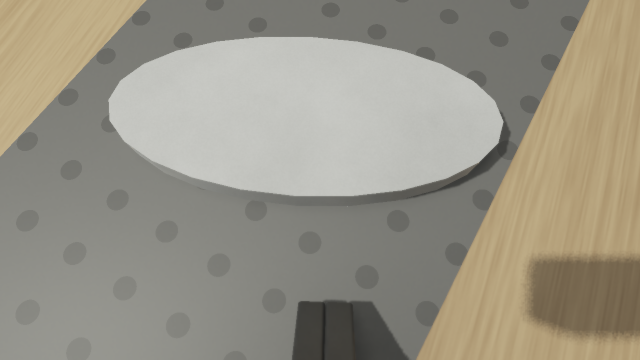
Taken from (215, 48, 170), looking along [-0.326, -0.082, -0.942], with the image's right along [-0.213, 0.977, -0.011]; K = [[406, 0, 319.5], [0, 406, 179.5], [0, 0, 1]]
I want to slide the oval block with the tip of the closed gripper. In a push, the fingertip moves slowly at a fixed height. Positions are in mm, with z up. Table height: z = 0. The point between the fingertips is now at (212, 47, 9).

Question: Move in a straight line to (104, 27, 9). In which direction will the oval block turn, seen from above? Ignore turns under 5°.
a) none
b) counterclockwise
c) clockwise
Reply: b
